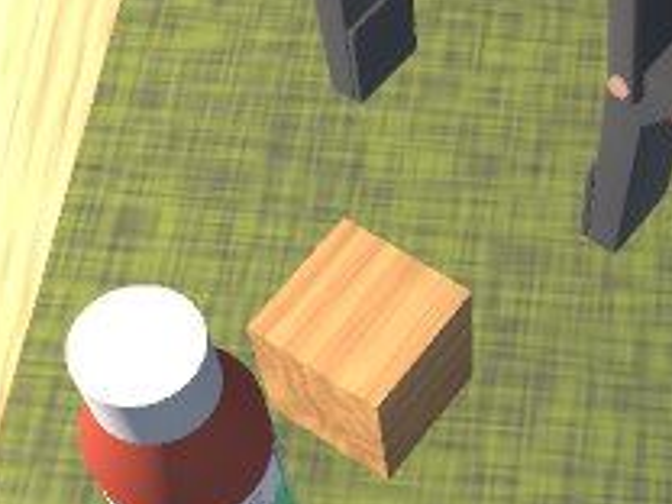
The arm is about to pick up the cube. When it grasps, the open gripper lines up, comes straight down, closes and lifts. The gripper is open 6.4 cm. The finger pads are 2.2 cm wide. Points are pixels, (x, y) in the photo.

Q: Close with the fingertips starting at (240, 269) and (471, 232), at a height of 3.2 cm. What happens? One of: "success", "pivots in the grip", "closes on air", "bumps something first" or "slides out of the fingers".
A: slides out of the fingers
